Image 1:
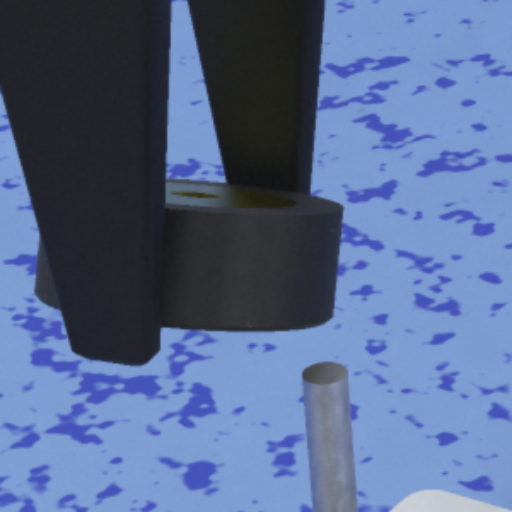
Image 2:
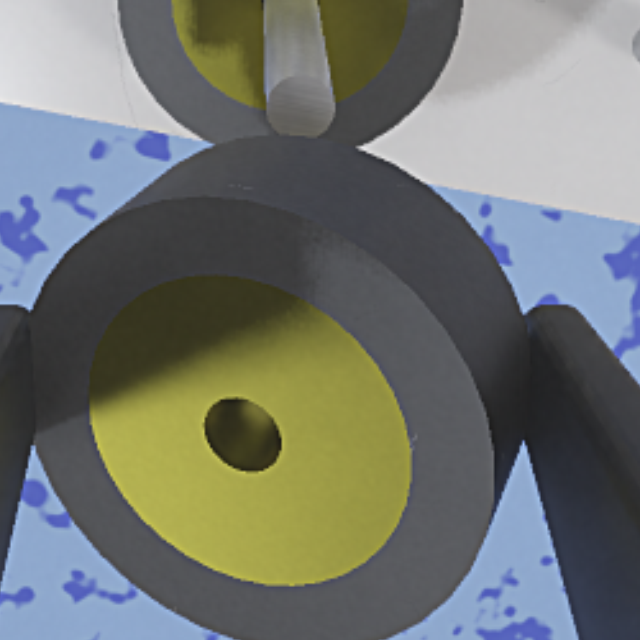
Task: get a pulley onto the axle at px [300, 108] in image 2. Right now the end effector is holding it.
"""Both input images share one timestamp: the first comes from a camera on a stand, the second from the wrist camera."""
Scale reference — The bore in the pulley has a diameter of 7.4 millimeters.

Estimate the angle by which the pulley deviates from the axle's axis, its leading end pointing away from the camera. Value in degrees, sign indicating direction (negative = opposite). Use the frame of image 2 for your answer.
2

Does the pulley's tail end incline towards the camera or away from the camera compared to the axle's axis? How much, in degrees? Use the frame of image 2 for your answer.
towards, 2°

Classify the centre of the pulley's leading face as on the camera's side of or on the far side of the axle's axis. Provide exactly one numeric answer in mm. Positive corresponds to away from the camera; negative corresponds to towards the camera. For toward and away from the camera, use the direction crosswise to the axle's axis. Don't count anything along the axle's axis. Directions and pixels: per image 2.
21.9

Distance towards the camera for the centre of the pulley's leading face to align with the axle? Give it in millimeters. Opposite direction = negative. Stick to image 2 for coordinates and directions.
21.9

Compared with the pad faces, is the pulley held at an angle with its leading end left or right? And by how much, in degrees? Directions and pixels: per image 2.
right, 22°

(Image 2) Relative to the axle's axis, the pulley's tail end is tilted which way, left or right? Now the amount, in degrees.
left, 22°
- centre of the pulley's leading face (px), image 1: (184, 308)
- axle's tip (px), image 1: (324, 373)
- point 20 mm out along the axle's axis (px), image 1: (315, 253)
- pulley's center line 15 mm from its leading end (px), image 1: (194, 208)
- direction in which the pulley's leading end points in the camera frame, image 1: [-0.10, 0.99, 0.02]
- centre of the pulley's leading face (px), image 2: (309, 346)
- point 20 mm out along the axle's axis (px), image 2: (307, 184)
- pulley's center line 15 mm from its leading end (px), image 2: (251, 423)
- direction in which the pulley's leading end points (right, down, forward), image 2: [0.37, -0.31, 0.87]
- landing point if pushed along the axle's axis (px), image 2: (306, 307)
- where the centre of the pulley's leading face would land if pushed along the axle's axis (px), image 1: (189, 356)
